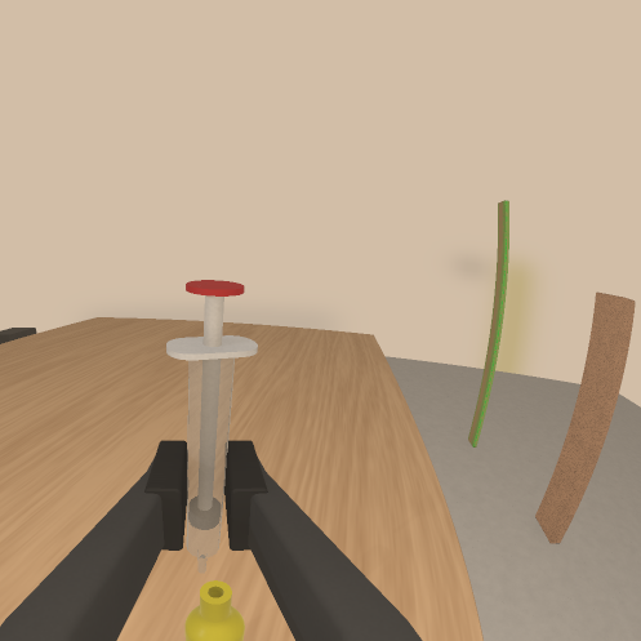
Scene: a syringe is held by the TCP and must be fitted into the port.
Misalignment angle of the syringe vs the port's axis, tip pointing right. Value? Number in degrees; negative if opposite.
-2
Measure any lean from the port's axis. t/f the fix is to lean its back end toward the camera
false
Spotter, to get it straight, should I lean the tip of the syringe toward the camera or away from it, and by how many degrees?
Toward the camera, 6°
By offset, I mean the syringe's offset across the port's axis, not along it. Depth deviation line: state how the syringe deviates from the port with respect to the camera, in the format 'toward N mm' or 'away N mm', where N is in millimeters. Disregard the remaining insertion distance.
away 1.1 mm
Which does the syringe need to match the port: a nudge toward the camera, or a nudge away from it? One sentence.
It needs a nudge toward the camera.
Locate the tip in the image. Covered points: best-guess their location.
(201, 570)
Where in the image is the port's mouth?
(215, 592)
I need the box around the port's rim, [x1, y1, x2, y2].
[208, 586, 223, 597]
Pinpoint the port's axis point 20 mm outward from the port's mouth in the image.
(216, 558)
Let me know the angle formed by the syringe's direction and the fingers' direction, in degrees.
79°
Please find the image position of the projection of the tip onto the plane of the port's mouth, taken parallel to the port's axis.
(201, 590)
